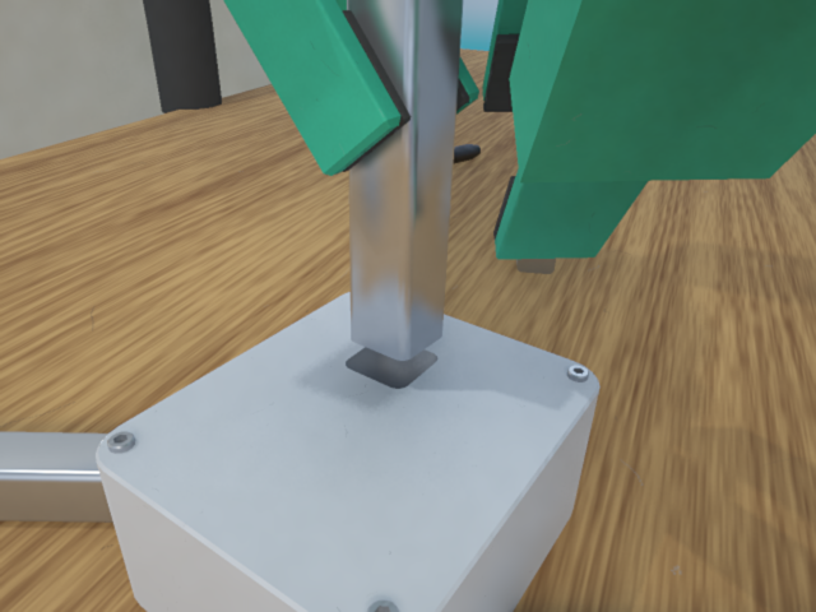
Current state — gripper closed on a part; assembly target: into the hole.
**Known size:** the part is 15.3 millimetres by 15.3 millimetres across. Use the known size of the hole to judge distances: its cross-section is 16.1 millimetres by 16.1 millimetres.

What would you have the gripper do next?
Tilt the part's top 2.5° closer to the camera, pivoting on its tip. Shift the part 1.0 mm left and 0.6 mm farther from the camera. Then guide it straight in.
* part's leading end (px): (396, 336)
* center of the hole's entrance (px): (391, 360)
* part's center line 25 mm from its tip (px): (399, 225)
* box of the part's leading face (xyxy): [346, 312, 446, 363]
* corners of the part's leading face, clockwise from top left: (346, 338), (390, 312), (446, 333), (404, 363)
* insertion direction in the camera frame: [-0.03, 0.87, 0.49]
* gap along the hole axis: 6.7 mm
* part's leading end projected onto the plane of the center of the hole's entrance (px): (396, 362)
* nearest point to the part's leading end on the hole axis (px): (392, 334)
